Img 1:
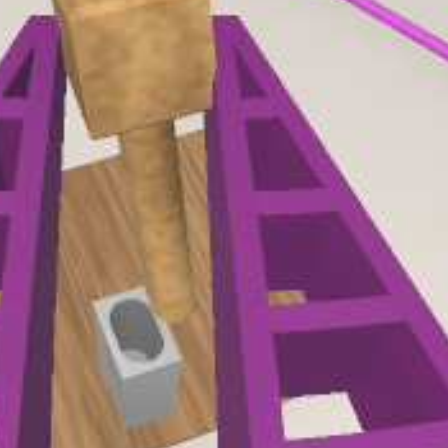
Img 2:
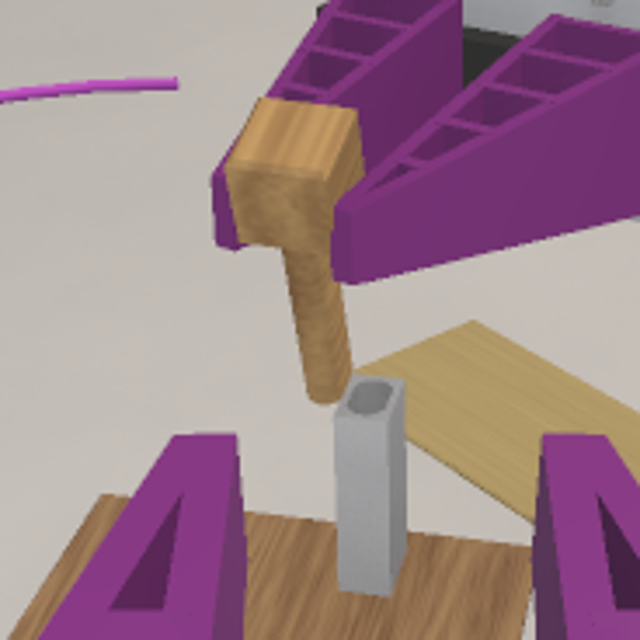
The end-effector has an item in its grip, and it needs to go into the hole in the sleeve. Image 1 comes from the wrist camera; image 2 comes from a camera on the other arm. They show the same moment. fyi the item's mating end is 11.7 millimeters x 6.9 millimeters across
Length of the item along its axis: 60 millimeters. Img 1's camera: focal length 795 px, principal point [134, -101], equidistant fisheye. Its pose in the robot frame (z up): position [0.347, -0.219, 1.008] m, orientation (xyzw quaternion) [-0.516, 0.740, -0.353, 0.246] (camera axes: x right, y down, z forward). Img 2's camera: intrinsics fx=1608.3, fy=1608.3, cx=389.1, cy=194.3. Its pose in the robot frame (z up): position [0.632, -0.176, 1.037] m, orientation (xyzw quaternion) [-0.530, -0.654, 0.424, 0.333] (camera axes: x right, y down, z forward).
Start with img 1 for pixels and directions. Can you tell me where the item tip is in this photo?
[170, 296]

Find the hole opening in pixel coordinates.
[136, 330]

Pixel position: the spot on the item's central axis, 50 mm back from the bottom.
[131, 36]

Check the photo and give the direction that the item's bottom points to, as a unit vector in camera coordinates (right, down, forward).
[0.12, 0.93, 0.35]

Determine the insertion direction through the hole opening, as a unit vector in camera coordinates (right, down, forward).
[0.00, 0.78, 0.63]

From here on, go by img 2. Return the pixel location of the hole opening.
[369, 397]

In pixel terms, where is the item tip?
[330, 379]

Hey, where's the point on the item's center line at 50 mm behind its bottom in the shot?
[297, 178]

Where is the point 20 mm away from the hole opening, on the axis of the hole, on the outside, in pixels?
[367, 300]

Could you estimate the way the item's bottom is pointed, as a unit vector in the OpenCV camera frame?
[0.08, 0.72, 0.69]

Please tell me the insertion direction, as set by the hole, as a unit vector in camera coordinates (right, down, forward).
[0.01, 0.91, 0.42]

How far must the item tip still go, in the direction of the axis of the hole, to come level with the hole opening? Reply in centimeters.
0.44 cm

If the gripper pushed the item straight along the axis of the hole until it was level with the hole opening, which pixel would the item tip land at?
[330, 400]

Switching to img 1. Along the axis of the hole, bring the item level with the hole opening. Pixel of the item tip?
[169, 305]

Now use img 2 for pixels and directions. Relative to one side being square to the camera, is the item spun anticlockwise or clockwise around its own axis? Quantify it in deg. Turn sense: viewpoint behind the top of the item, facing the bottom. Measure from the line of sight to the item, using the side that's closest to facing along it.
Clockwise, 24°

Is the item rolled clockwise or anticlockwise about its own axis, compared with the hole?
Clockwise

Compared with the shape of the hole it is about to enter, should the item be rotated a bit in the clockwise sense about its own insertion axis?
No

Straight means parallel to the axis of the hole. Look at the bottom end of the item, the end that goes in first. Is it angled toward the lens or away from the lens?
away

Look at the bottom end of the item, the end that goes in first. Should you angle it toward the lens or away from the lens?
toward

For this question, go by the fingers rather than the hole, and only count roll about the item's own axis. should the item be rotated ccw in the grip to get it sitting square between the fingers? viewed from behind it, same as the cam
no

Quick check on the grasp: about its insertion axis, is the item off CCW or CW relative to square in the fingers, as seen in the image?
CCW

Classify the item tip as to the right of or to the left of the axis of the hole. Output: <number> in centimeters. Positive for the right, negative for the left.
-0.71

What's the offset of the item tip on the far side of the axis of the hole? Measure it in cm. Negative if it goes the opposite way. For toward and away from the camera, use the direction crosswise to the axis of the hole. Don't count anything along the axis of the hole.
-0.06

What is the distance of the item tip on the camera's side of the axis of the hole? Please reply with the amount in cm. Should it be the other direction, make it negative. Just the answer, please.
0.06

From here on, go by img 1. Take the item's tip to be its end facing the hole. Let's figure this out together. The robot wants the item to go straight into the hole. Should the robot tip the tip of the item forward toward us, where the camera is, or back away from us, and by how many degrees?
Back away from us, 18 degrees.

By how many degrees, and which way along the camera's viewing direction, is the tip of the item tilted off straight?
18° toward the camera

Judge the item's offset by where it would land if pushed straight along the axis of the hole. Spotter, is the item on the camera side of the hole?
No
